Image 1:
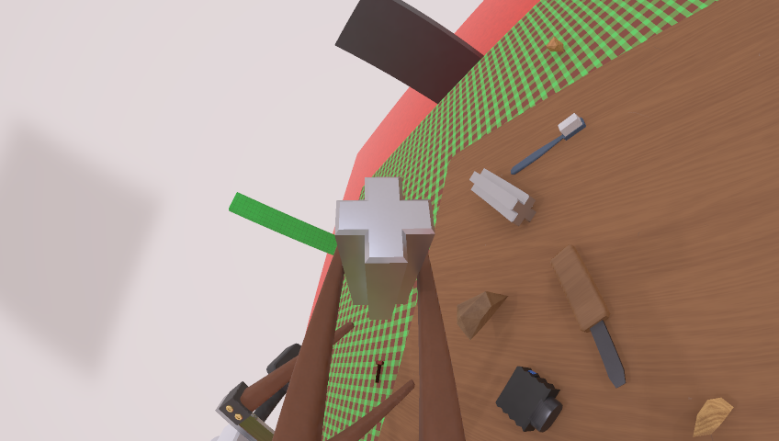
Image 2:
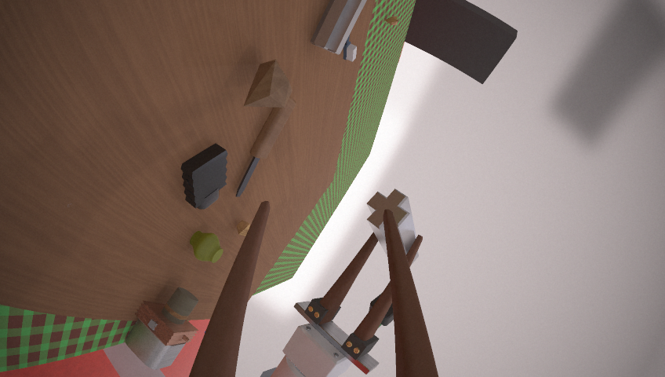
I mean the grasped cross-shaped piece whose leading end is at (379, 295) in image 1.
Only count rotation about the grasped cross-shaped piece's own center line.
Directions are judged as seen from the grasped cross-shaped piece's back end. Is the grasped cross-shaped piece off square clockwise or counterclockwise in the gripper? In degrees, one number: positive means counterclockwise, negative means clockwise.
5
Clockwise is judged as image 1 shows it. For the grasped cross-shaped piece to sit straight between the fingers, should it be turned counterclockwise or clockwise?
clockwise
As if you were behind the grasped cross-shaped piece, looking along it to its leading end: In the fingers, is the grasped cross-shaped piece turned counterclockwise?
yes
